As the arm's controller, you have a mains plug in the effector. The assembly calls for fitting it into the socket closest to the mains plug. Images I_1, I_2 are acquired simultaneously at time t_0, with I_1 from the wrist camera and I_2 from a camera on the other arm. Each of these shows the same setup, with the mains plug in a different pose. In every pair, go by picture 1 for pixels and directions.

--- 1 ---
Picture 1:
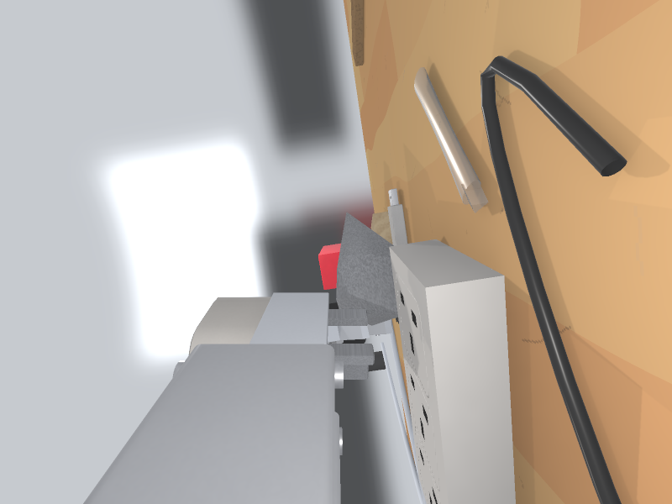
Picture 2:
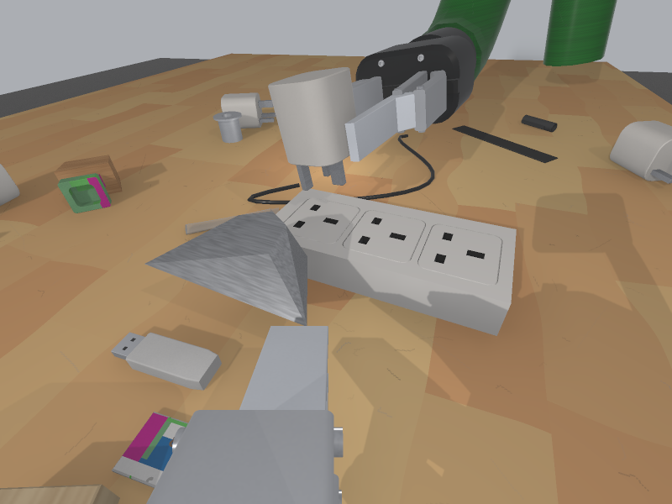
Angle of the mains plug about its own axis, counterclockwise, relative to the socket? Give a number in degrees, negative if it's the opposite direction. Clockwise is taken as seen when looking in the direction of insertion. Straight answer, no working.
-11
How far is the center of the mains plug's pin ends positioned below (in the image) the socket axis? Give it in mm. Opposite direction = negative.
7.7
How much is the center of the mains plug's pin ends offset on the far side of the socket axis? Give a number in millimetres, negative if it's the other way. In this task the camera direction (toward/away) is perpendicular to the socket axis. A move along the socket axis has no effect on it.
-10.5
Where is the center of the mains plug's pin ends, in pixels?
(369, 353)

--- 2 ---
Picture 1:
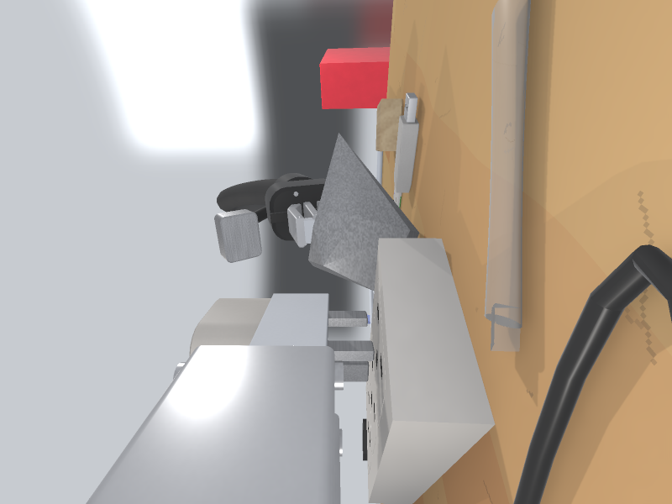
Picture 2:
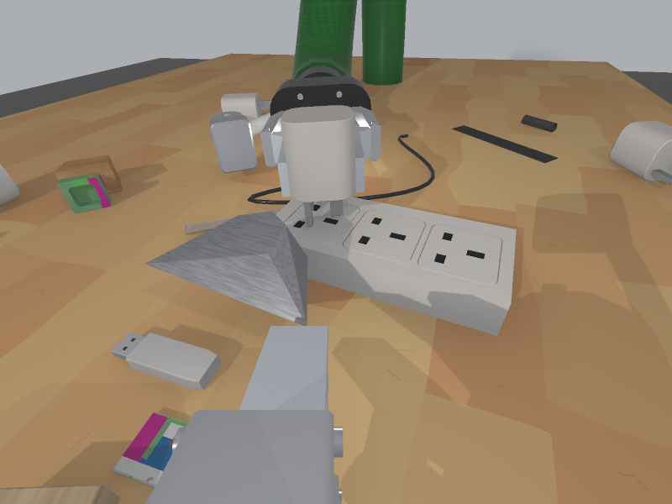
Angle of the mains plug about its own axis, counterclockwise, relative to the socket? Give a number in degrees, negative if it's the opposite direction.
27
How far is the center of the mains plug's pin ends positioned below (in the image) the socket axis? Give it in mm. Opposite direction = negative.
1.6
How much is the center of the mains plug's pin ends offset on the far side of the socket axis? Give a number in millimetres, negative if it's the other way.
3.3
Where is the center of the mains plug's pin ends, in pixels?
(369, 354)

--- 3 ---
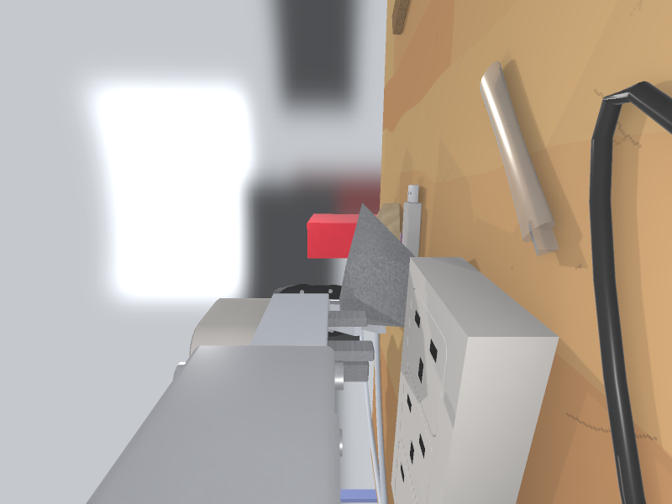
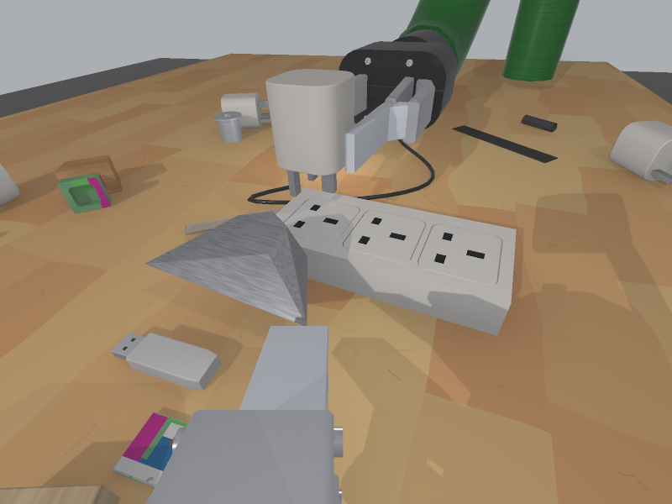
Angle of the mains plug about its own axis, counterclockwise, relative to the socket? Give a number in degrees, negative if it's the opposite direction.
0
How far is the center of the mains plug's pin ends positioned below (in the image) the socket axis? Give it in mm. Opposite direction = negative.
0.0
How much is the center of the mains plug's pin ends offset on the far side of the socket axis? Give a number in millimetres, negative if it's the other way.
0.0
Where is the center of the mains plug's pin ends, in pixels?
(369, 354)
